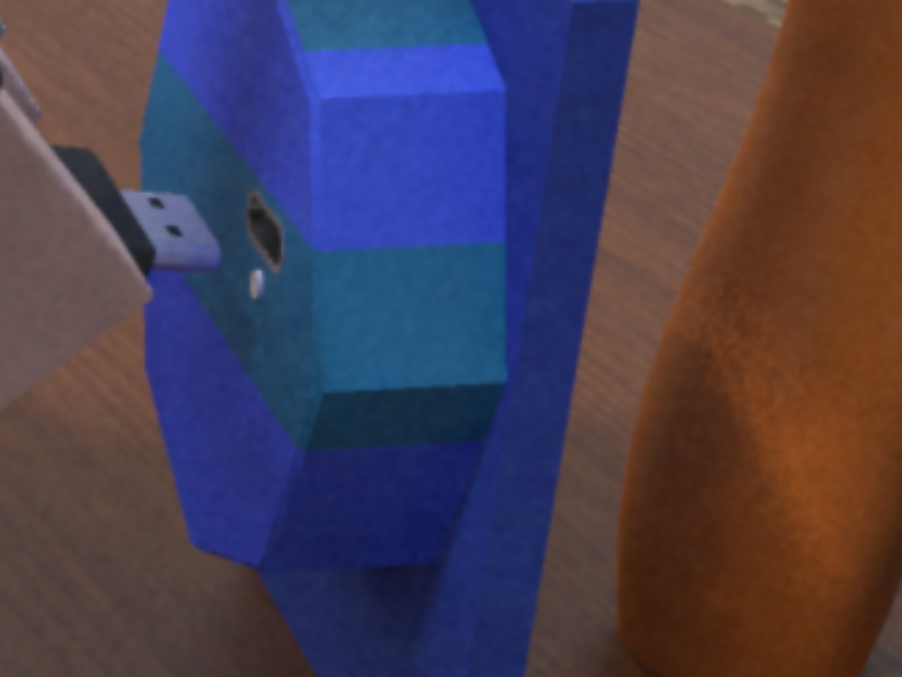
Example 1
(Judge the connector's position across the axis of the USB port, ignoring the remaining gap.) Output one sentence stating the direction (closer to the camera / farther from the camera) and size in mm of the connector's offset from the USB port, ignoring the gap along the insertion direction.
The connector is 1.2 mm farther from the camera.

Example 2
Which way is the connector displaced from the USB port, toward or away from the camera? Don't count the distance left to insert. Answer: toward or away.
away

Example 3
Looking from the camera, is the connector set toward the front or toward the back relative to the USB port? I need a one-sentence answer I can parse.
It is set toward the back.

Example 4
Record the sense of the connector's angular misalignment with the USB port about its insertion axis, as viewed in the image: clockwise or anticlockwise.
clockwise

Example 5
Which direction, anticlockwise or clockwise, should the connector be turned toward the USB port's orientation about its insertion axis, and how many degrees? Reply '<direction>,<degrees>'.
anticlockwise,12

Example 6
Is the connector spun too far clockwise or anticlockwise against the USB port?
clockwise

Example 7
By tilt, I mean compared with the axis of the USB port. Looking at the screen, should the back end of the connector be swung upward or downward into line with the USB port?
downward

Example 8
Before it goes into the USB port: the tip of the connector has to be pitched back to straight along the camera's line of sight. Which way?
Toward the lens

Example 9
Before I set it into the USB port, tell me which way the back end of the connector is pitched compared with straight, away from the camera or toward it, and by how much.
Toward the camera by 14°

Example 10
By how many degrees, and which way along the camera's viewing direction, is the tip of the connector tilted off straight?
14° away from the camera
